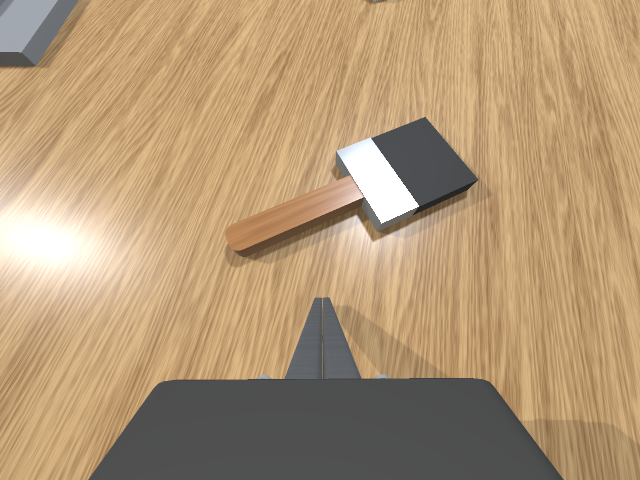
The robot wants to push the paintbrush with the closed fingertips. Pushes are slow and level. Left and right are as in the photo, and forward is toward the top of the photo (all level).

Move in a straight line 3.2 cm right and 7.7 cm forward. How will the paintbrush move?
It slides along with almost no turn.

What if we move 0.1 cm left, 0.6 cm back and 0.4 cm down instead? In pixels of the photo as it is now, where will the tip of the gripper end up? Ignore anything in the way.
[320, 312]

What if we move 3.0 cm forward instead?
[321, 248]
